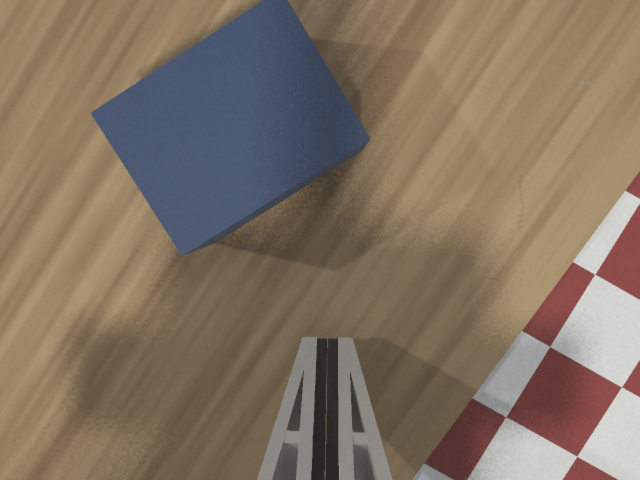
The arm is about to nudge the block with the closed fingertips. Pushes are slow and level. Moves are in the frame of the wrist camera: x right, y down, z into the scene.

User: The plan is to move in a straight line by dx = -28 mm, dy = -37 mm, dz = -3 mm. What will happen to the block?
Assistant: It slides, and turns clockwise by about 30° (seen from above).

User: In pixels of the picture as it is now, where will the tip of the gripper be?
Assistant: (199, 187)

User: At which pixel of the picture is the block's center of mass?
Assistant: (242, 134)

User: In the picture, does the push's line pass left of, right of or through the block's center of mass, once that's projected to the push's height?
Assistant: Left of it

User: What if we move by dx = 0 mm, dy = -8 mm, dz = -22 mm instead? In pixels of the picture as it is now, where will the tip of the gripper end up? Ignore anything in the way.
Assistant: (328, 334)
